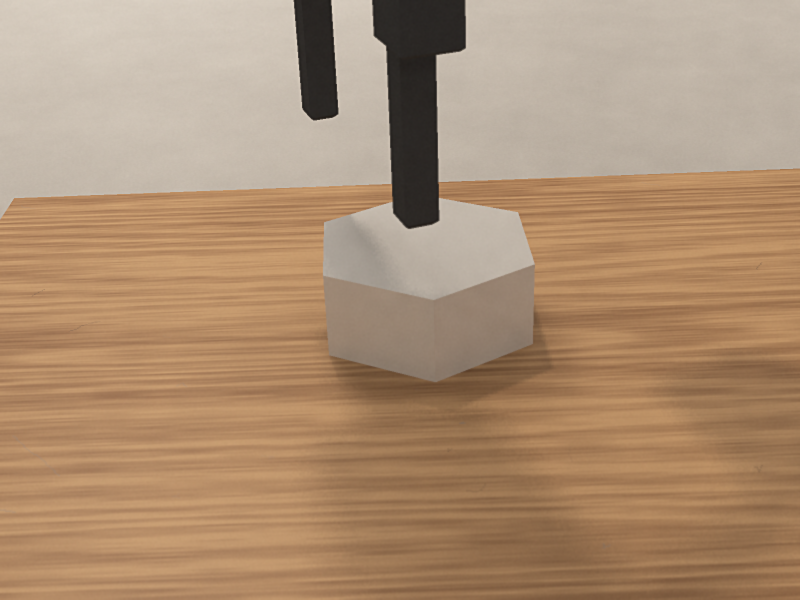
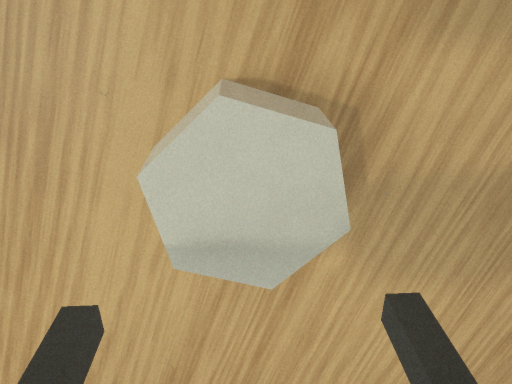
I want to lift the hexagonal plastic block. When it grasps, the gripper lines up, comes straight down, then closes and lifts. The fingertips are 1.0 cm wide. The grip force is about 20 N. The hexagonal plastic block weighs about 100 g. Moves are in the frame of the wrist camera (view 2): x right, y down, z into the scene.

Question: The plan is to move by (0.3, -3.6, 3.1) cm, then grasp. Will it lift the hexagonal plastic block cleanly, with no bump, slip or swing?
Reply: Yes
